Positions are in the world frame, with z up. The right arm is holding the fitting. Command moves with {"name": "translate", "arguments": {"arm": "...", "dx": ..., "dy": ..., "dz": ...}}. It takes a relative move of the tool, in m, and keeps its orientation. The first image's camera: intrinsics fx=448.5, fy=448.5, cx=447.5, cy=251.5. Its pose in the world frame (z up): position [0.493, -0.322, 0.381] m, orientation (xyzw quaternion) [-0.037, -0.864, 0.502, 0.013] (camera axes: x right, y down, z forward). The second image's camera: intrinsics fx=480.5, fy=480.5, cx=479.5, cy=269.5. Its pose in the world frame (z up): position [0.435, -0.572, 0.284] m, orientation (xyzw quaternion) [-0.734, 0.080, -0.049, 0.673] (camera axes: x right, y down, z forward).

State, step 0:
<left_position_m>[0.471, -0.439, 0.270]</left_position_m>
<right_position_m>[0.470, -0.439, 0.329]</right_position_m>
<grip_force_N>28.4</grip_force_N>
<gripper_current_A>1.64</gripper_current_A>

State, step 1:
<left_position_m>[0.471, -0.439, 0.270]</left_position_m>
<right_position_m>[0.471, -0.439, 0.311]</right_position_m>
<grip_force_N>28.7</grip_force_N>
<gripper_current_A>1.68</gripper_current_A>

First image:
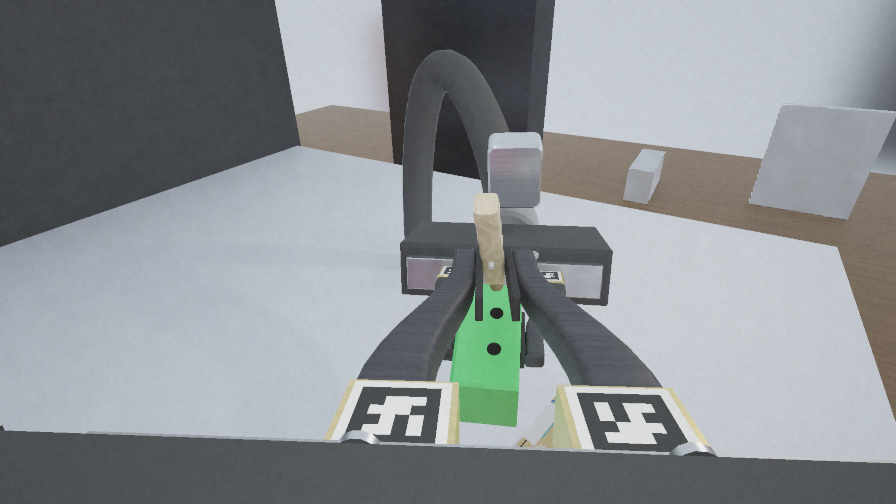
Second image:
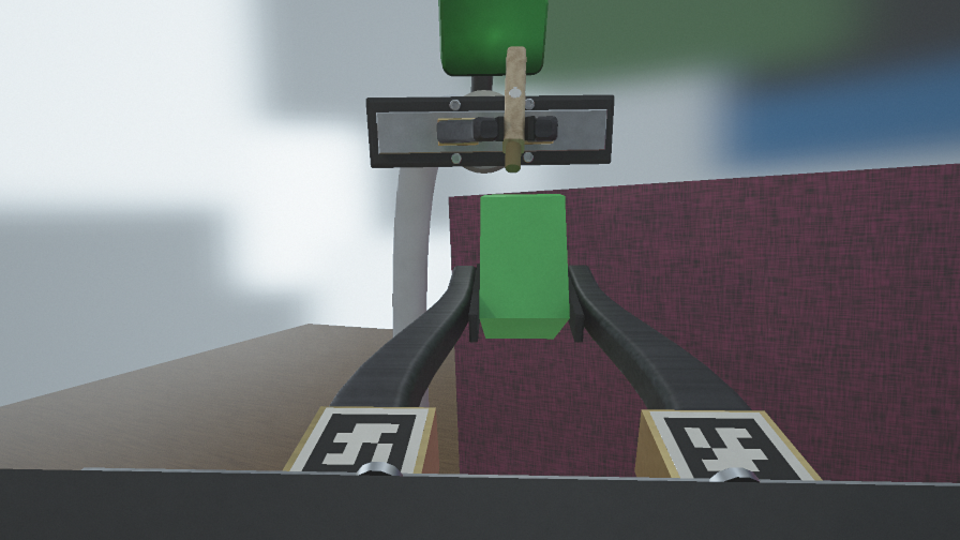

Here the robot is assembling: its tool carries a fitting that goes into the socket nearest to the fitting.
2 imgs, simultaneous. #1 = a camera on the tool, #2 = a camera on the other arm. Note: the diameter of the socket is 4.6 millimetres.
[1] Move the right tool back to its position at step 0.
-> {"name": "translate", "arguments": {"arm": "right", "dx": -0.001, "dy": 0.000, "dz": 0.018}}
